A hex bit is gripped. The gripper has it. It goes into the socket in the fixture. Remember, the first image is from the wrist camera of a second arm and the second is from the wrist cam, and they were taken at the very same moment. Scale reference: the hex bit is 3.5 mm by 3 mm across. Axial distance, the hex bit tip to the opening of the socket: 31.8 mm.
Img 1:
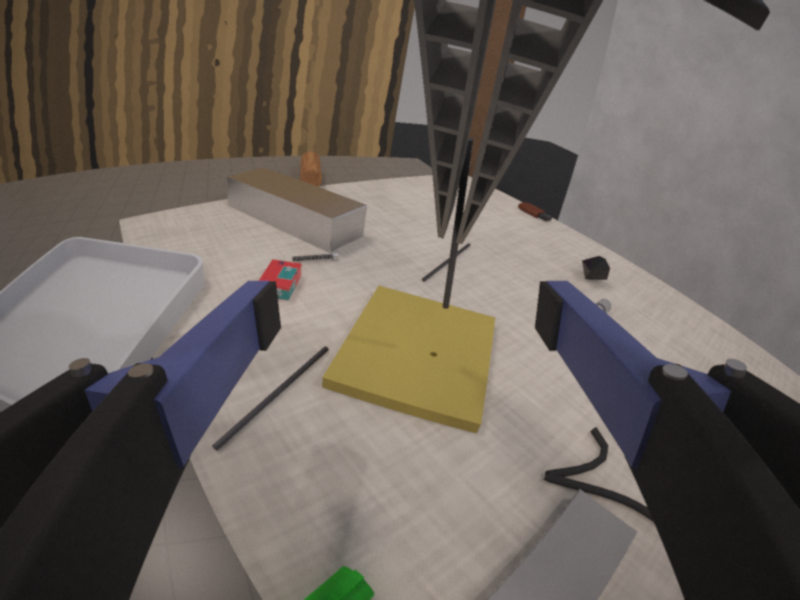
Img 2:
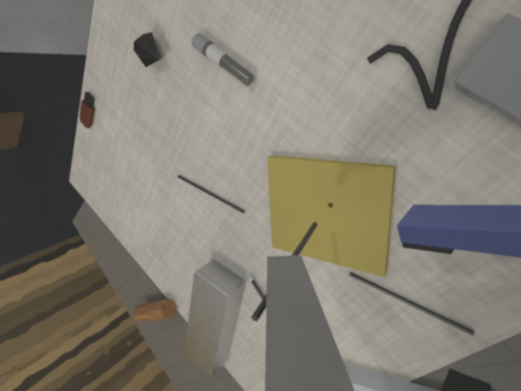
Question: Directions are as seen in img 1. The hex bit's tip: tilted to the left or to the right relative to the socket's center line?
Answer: Right

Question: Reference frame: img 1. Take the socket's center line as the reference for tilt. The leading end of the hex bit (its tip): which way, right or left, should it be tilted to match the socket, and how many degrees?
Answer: Left, 5°

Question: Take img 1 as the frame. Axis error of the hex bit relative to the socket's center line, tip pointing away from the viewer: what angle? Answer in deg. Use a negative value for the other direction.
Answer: 7

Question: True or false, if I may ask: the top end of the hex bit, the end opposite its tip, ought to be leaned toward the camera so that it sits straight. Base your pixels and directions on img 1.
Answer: False

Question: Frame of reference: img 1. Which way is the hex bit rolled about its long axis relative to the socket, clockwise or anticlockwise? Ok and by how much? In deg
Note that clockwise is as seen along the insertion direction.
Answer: Can't tell exactly from this view: probably between 11 deg clockwise and 36 deg anticlockwise. A closer look or another angle would help.

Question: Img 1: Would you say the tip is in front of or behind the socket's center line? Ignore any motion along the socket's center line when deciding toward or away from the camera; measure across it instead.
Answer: In front

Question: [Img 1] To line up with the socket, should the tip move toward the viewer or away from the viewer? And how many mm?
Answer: 3 mm away
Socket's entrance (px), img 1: (433, 354)
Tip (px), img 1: (445, 307)
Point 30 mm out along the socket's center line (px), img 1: (446, 306)
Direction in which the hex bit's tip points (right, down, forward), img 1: [-0.05, 0.77, 0.63]
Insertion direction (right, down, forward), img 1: [-0.16, 0.83, 0.54]
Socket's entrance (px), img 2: (330, 205)
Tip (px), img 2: (315, 224)
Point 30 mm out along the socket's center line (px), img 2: (311, 221)
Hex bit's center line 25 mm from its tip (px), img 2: (301, 245)
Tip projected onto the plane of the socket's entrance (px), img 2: (335, 206)
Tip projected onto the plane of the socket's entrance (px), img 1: (432, 358)
